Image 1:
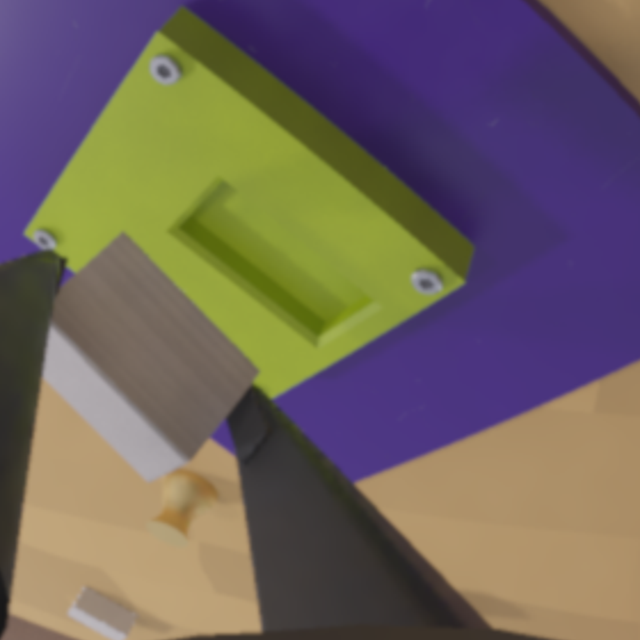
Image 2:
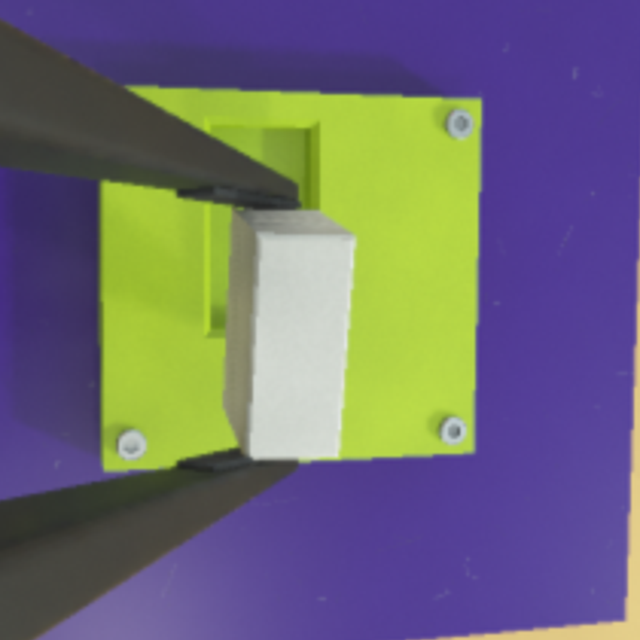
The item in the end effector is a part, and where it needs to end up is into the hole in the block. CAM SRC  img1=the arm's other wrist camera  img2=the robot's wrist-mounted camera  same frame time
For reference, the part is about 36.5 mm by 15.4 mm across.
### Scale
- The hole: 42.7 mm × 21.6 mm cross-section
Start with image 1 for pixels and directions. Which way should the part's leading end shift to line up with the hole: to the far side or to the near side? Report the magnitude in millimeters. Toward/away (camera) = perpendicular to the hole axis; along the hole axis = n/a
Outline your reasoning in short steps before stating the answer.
Image 1: leading end at (174, 316), hole at (272, 268)
Image 2: leading end at (268, 309), hole at (262, 228)
Let g be the gap along the axis, d the offset away from image 1's camera, and s the offset to the right in image 1
s ≈ -12.6 mm
In image 1 it looks 16.8 mm out along the axis: 0.76 g + 0.65 d + 0.03 s = 16.8
In image 2 it looks 1.6 mm out along the axis: 0.22 g + 0.94 d - 0.25 s = 1.6
Solving: g = 30.0 mm, d = -8.7 mm
=> 8.7 mm to the far side
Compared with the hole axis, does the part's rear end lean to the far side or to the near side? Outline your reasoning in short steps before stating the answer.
Leading end at (174, 316)
20 mm back along its center line: (114, 381)
If it were straight, that would be at (126, 394)
The difference has a component of 3.9 px to the near side
At about 2.7 px/mm, that's 3.9 / 2.7 = 1.4 mm
Its rear end leans asin(1.4 / 20) = 4° that way, so its leading end points to the far side
=> near side
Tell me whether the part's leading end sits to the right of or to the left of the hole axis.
left
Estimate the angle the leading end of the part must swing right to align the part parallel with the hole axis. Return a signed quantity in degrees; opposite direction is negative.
-9
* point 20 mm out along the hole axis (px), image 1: (237, 333)
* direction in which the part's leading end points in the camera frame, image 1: [0.57, -0.55, 0.62]
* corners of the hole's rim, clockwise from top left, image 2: (211, 123), (313, 126), (311, 328), (211, 330)
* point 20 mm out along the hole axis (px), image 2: (285, 229)
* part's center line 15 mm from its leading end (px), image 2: (285, 331)
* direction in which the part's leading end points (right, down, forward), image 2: [-0.19, -0.25, 0.95]
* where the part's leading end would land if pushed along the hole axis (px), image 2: (236, 296)
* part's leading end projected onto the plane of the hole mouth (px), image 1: (234, 216)
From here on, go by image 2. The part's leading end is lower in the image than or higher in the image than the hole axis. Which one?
lower
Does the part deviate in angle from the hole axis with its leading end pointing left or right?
right
